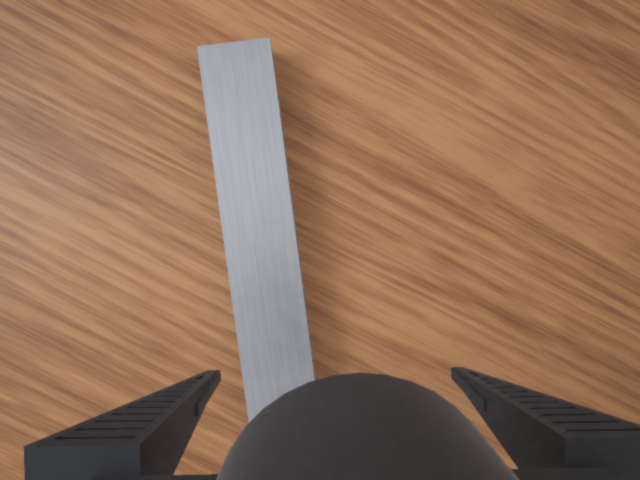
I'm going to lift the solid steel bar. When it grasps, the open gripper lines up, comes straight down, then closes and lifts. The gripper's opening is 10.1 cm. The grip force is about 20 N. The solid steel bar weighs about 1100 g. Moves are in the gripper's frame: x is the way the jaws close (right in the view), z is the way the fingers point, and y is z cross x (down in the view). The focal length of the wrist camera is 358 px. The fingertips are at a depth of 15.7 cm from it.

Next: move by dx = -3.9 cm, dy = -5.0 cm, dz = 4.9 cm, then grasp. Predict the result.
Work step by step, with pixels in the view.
Open fingertips: (172, 253) and (350, 252)
Their height above the table: 0.7 cm
Way in: clear.
The fingers overlap it by 0.8 cm from their tips.
Width at the pads: 3.9 cm
Once gripped, the pads press on it about 5° from head-on.
Weight: about 1100 g
Center of mass: (263, 249), 0.2 cm horizontally from the middle of where it's gripped
The pads can hold that.
Answer: It's held firmly, and lifts cleanly.
